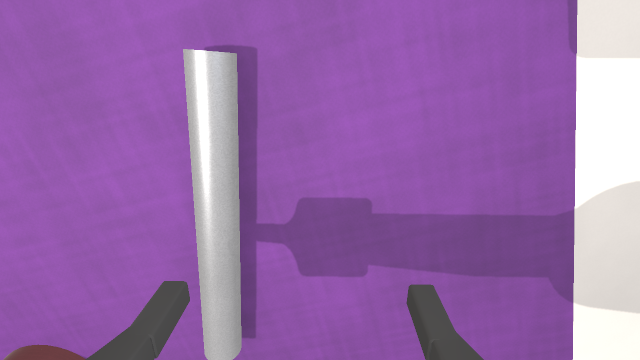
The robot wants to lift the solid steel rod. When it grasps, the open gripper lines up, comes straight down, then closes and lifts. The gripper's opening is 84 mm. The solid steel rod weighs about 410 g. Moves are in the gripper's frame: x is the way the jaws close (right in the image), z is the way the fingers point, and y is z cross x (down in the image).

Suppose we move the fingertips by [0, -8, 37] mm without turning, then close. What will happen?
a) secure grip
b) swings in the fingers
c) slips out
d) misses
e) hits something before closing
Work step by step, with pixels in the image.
Open fingertips: [217, 225] and [390, 227]
Their height above the table: 11 mm
Way in: a finger hits the solid steel rod at [211, 242].
Answer: e

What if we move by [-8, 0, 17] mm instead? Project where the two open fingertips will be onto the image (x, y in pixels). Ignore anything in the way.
[186, 264] and [378, 266]

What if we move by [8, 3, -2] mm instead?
[208, 299] and [428, 302]
